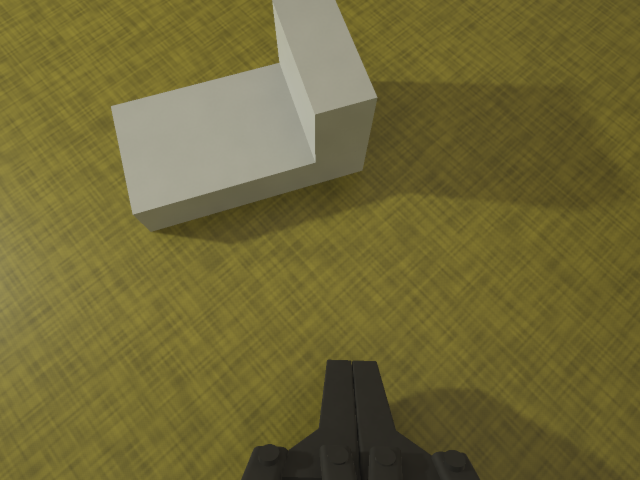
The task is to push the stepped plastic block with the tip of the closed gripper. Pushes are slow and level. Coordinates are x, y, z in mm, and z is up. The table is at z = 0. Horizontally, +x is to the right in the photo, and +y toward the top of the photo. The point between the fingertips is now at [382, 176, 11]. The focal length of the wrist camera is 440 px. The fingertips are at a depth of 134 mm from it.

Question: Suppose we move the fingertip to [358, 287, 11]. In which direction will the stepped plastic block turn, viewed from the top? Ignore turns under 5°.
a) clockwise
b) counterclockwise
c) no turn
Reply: b

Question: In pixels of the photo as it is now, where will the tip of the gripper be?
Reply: [282, 85]

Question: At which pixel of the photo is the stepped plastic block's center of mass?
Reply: [261, 123]
